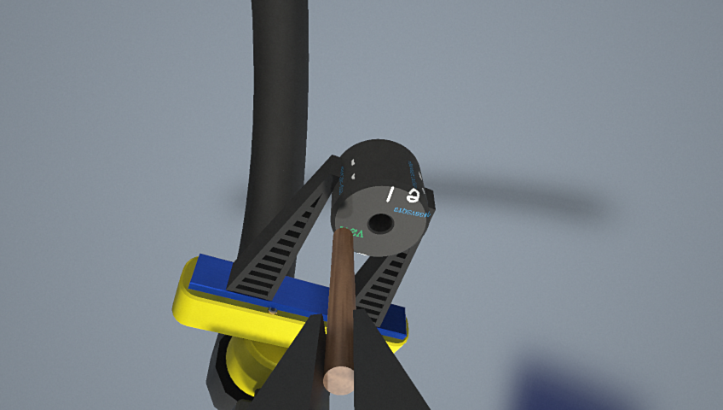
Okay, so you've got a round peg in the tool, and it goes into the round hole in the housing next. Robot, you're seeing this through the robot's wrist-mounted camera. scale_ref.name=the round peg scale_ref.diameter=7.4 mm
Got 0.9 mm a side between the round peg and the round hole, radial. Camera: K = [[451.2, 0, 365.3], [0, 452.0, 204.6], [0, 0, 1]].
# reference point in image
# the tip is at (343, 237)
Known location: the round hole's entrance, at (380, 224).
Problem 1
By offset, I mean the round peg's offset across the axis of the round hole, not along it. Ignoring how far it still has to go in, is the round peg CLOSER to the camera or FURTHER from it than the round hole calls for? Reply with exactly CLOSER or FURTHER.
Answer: CLOSER
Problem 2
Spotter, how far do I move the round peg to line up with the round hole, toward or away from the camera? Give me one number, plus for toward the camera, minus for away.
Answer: -2.8 mm
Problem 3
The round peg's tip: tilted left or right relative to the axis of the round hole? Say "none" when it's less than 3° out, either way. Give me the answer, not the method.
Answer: none
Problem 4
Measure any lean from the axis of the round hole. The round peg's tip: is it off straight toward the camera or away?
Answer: Away, by 18°.
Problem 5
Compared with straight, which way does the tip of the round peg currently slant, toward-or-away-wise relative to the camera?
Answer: Away from the camera
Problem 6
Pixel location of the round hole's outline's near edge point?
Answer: (380, 214)
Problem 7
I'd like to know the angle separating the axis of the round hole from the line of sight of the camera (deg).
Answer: 40°
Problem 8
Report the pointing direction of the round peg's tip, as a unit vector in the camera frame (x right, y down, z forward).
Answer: [-0.04, -0.33, 0.94]
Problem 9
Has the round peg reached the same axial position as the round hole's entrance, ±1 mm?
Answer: no
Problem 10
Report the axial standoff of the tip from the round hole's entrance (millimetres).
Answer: 10.0 mm
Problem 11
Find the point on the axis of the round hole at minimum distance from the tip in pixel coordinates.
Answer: (382, 241)
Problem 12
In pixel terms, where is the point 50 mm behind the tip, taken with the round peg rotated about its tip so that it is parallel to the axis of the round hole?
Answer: (340, 357)
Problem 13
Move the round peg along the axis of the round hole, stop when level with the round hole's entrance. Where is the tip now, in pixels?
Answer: (343, 219)
